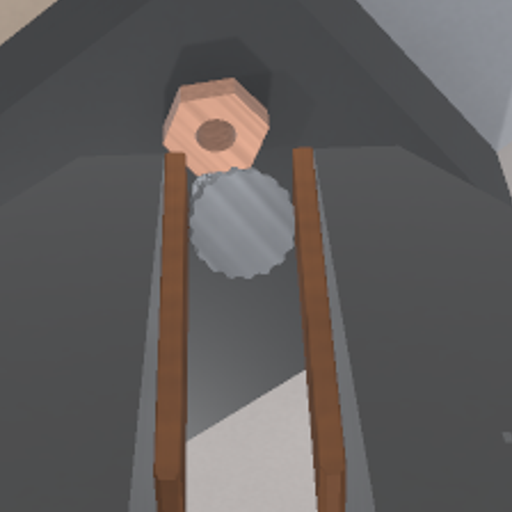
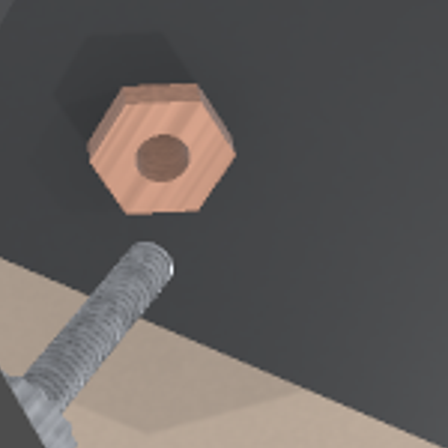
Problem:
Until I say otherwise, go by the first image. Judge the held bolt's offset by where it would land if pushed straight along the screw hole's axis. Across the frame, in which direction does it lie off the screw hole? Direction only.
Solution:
left
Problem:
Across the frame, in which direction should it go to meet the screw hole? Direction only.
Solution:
right
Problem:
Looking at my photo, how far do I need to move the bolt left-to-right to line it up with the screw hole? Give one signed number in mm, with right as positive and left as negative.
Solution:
+0.7 mm
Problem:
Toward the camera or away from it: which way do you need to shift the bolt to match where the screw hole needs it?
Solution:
Away
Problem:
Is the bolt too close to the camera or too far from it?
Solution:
Too close
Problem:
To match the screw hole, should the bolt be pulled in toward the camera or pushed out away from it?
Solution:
Pushed out
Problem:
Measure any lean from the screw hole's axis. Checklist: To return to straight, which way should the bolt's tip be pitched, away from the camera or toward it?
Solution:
The tip should be pitched 31° toward the camera.
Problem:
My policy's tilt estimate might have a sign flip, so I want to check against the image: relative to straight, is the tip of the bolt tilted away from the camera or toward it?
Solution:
The tip is tilted away from the camera.
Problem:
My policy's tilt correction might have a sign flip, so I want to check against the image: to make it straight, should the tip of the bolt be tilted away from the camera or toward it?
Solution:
The tip should be tilted toward the camera.
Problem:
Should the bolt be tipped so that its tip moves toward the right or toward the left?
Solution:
Its tip should move toward the right.
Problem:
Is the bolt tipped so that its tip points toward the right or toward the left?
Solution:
Its tip points toward the left.
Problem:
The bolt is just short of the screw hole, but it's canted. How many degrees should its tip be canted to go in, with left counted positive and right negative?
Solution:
-7°
